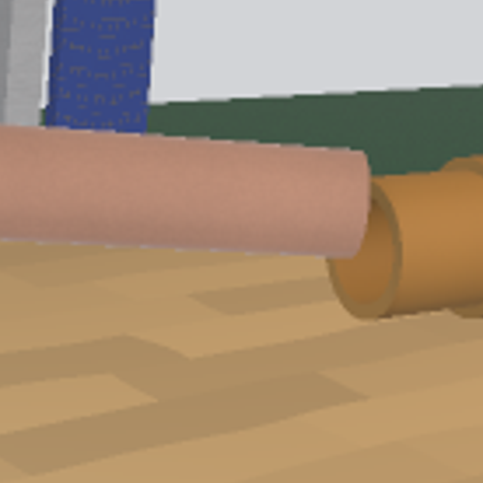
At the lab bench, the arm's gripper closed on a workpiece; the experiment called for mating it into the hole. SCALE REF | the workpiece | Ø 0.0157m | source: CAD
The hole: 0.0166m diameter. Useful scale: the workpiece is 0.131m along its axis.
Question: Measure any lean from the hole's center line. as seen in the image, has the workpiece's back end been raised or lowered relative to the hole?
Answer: it's been raised.
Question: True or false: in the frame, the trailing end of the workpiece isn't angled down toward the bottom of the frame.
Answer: True
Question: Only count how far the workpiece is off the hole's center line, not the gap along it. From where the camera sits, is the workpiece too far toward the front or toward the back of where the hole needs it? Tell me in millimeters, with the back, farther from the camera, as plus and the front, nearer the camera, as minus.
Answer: -6.0 mm
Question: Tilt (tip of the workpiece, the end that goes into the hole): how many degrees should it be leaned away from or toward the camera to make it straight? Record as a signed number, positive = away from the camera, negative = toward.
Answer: 17°
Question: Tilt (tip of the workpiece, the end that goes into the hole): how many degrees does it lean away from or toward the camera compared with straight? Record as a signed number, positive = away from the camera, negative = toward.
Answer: -17°
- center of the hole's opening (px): (362, 248)
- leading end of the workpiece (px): (354, 203)
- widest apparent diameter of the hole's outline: 111 px
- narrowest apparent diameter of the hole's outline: 59 px
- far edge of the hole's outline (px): (333, 251)
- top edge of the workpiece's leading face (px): (359, 150)
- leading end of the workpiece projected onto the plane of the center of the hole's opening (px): (381, 201)
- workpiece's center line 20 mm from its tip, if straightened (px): (233, 214)
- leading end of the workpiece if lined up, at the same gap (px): (336, 251)
